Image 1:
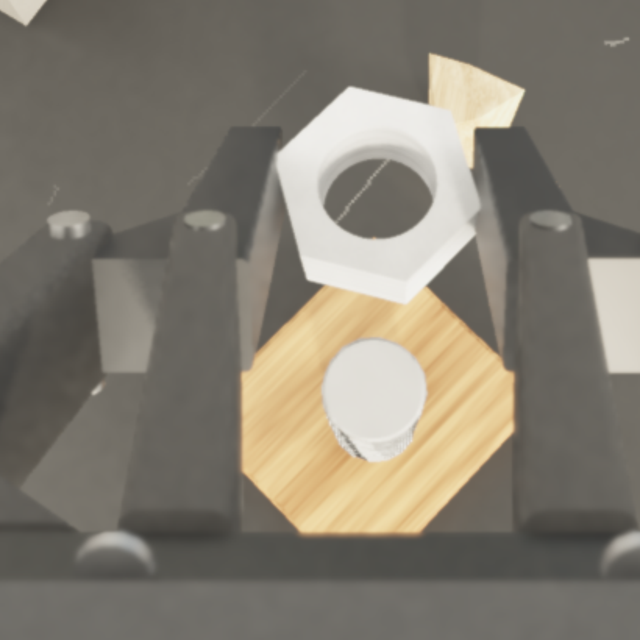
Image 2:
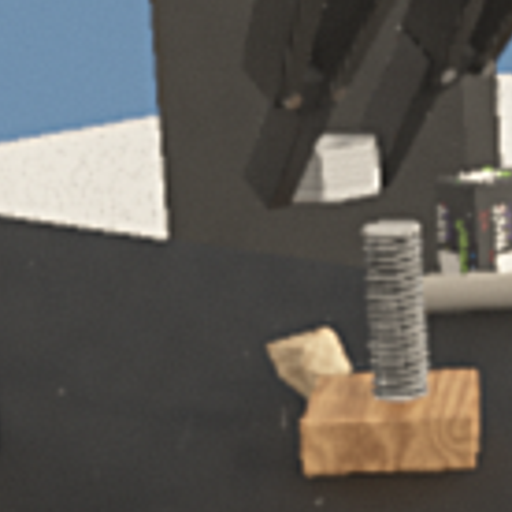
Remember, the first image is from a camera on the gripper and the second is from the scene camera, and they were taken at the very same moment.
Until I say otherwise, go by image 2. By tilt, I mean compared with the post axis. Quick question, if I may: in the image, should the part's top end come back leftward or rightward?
It should come back 2° rightward.
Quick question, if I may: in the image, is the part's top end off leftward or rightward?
It is off 2° leftward.
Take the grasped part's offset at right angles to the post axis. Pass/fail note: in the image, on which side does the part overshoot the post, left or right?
Left
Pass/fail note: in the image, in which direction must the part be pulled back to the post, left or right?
Right
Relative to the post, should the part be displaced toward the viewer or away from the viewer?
Toward the viewer
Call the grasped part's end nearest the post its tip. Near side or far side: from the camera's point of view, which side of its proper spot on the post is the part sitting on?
Far side
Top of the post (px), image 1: (373, 389)
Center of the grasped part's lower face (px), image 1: (378, 210)
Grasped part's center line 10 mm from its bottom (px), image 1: (377, 190)
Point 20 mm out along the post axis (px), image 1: (373, 370)
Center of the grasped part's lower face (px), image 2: (330, 193)
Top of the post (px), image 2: (391, 226)
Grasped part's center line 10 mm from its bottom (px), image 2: (327, 156)
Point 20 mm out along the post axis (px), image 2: (386, 152)
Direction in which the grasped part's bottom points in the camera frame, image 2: [0.09, 0.98, 0.15]
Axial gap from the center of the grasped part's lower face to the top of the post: 6.7 mm
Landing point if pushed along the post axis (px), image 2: (332, 217)
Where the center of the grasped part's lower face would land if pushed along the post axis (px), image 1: (378, 222)
